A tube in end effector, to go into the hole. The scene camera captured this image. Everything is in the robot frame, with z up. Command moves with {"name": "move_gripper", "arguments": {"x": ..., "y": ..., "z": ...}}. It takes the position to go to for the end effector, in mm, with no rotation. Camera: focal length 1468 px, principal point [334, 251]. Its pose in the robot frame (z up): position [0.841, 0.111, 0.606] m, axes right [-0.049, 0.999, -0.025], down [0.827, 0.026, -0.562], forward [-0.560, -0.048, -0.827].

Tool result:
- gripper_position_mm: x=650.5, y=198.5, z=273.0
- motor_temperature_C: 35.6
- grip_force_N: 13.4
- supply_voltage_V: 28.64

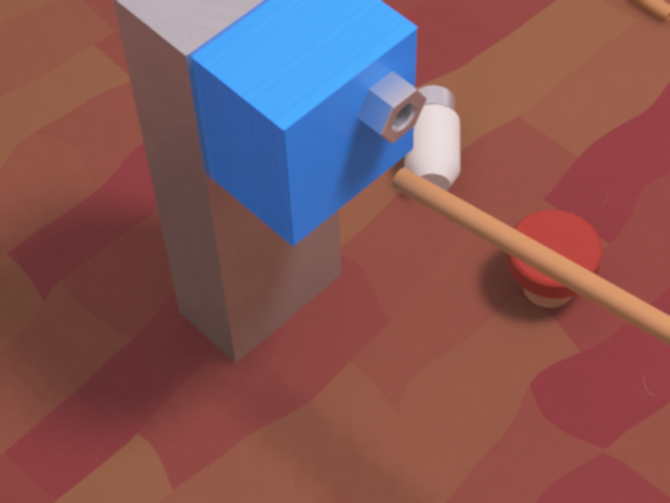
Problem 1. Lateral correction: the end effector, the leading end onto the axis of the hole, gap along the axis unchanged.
{"name": "move_gripper", "arguments": {"x": 648.8, "y": 200.0, "z": 298.6}}
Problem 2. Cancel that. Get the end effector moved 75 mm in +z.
{"name": "move_gripper", "arguments": {"x": 650.5, "y": 198.5, "z": 348.0}}
